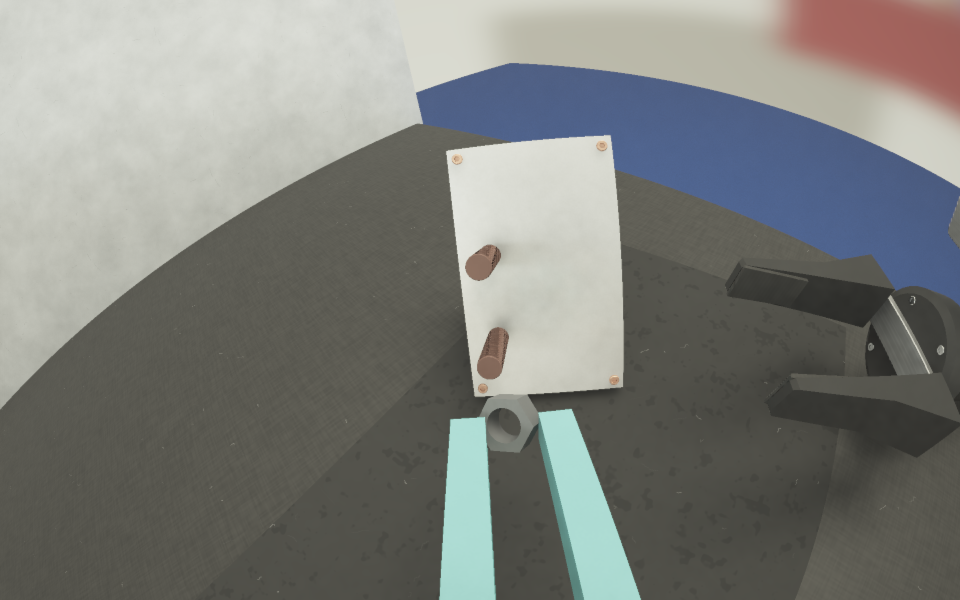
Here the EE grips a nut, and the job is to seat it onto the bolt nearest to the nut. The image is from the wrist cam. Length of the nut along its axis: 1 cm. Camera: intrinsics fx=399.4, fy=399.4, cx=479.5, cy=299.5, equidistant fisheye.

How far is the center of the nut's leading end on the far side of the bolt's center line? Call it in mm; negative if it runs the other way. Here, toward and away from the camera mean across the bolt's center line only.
3.7
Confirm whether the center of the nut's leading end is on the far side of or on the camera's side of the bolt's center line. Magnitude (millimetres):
far side, 3.7 mm
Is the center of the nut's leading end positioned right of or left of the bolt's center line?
right
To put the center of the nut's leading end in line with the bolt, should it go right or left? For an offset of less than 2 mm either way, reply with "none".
left
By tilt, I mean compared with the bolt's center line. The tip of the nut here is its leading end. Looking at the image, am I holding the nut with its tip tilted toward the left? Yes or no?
No
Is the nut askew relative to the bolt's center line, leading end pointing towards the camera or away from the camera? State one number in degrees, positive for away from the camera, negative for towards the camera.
11
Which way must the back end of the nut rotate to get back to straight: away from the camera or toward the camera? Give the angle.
Away from the camera, 11°
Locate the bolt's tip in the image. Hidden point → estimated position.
(489, 368)
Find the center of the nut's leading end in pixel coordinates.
(514, 419)
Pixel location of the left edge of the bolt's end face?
(476, 365)
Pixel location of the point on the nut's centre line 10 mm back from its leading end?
(503, 425)
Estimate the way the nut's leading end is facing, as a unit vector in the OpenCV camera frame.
[0.46, 0.04, 0.89]
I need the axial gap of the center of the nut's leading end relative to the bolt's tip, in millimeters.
34.4 mm
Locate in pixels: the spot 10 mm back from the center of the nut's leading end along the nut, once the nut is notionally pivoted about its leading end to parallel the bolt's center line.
(513, 433)
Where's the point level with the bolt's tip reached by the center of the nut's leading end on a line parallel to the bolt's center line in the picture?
(518, 381)
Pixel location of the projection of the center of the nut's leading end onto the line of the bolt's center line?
(479, 403)
